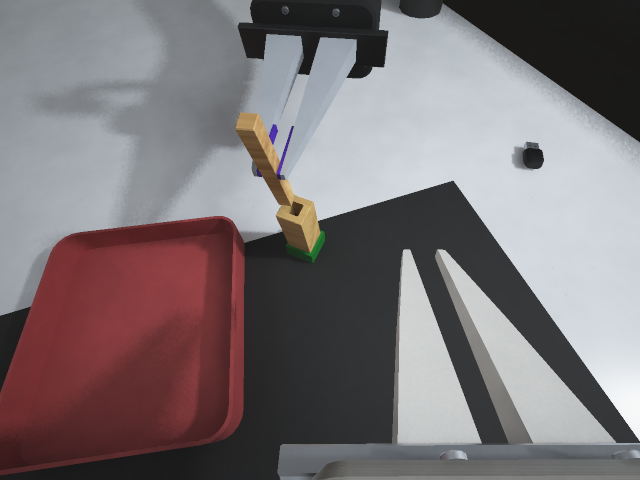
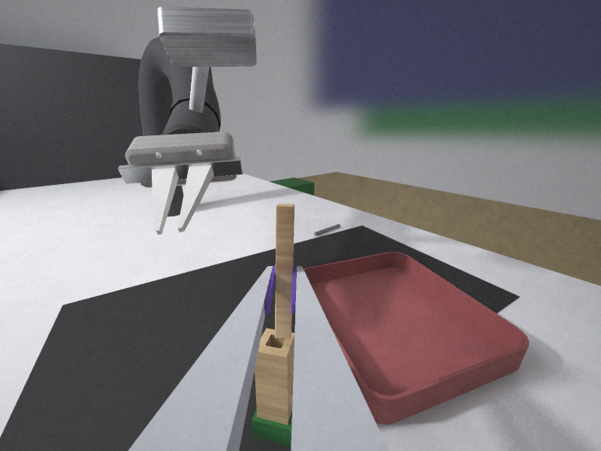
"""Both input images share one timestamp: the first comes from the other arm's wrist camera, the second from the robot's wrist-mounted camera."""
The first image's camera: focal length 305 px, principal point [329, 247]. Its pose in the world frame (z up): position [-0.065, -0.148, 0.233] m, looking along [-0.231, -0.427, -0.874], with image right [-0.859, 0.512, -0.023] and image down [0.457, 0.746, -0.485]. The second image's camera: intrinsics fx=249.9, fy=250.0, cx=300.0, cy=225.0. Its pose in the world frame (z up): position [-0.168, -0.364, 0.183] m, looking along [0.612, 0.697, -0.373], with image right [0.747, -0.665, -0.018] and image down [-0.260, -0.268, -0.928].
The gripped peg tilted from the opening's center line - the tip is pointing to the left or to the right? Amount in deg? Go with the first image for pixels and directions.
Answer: right, 4°
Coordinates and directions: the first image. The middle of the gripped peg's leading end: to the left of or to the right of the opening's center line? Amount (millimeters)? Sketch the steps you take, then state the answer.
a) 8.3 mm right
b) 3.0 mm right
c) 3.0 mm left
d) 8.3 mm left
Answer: Tip at [286, 199], opening at [294, 208]
Gap along the axis ≈ 6.8 mm
Pushed straight in, it lands at [288, 204]
Its miss has a component of 4.3 px to the left
Scale that way ≈ 1.45 px/mm
Offset = 4.3 / 1.45 = 3.0 mm
Answer: c
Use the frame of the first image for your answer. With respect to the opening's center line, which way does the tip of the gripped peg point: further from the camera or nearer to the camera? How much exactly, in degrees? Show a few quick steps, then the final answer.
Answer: If it were straight, the gripped peg would be seen about 34° from end-on
It's seen about 30° from end-on
Its rear end leans 34 - 30 = 4° nearer to the camera, so its tip points further from the camera
Answer: further, 4°
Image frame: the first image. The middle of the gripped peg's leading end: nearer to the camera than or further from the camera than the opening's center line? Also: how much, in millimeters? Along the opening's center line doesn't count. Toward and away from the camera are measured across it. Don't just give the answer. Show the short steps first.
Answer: The first image: tip at [286, 199], opening at [294, 208]
The second image: tip at [283, 334], opening at [275, 341]
Let g be the gap along the axis, d the offset away from the first image's camera, and s the offset to the right in the first image
s ≈ -3.0 mm
In the first image it looks 7.2 mm out along the axis: 0.53 g + 0.85 d + 0.01 s = 7.2
In the second image it looks 3.4 mm out along the axis: 0.76 g - 0.59 d - 0.26 s = 3.4
Solving: g = 6.8 mm, d = 4.3 mm
Answer: further, 4.3 mm
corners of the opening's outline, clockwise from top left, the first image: [291, 200], [304, 205], [297, 216], [284, 212]
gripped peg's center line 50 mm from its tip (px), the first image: [264, 154]
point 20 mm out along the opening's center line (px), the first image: [289, 192]
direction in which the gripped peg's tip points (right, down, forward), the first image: [0.10, 0.31, 0.94]
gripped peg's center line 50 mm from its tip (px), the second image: [284, 250]
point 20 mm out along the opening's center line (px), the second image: [275, 311]
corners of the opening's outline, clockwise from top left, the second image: [270, 334], [286, 336], [281, 348], [265, 345]
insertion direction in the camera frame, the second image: [-0.01, 0.96, 0.27]
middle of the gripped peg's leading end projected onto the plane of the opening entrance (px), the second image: [283, 344]
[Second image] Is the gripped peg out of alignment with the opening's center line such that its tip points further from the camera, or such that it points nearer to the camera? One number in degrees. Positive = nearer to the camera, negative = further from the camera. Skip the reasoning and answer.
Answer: +5
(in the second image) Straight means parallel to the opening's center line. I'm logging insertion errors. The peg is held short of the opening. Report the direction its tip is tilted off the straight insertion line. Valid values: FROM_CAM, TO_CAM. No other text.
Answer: TO_CAM
